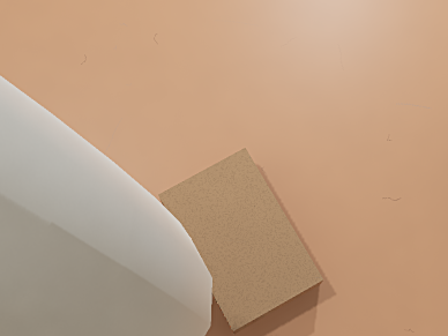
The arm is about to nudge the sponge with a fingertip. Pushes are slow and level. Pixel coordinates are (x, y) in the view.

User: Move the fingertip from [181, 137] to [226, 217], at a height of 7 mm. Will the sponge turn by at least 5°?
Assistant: No.
